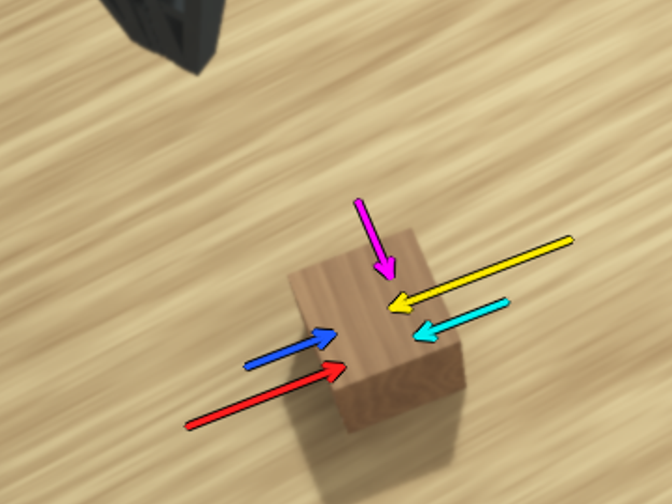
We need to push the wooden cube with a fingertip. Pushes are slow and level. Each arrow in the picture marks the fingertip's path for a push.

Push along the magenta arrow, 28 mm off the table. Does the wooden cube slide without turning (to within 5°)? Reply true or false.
false
